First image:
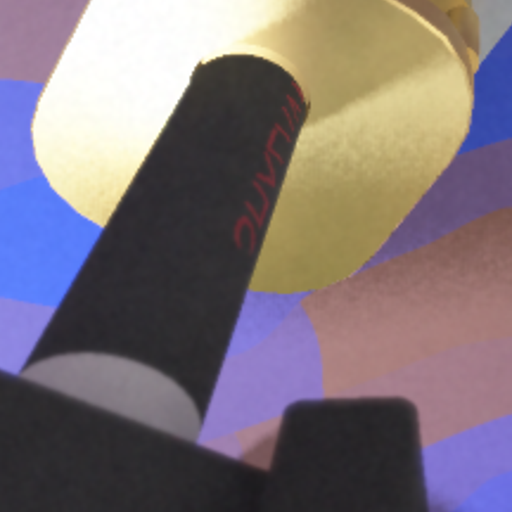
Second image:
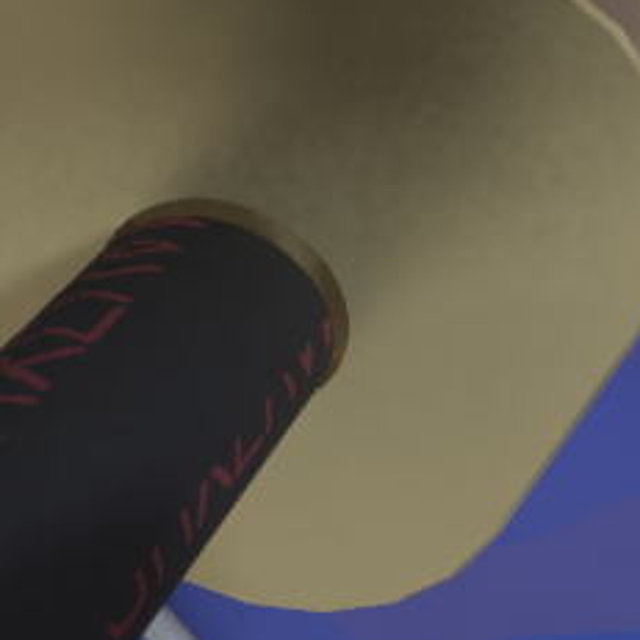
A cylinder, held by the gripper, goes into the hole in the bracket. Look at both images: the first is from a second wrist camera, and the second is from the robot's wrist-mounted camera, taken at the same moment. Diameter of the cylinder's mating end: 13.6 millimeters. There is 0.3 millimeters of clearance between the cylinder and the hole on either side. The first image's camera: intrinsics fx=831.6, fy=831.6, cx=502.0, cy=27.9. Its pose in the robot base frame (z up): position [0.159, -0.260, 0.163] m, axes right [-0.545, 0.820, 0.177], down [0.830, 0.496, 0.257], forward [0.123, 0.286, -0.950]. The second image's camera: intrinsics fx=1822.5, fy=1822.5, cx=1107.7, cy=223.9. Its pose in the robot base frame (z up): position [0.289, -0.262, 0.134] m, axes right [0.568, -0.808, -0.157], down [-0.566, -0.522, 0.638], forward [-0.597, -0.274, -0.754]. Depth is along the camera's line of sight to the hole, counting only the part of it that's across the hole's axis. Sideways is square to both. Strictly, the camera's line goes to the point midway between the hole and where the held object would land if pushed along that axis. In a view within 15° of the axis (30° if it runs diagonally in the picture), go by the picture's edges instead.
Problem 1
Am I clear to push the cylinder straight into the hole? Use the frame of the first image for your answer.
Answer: Yes. It's lined up and straight, so guide it straight in.
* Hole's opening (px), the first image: (249, 96)
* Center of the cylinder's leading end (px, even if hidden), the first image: (249, 97)
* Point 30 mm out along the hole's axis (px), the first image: (163, 286)
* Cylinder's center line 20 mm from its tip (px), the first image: (198, 210)
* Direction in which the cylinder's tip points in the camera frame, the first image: [-0.02, -0.48, 0.88]
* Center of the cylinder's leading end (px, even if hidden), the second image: (222, 309)
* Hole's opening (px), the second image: (223, 308)
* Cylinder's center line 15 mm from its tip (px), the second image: (95, 458)
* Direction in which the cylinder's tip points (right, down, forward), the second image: [-0.01, -0.46, 0.89]
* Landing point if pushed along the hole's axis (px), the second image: (223, 308)
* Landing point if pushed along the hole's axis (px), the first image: (250, 96)
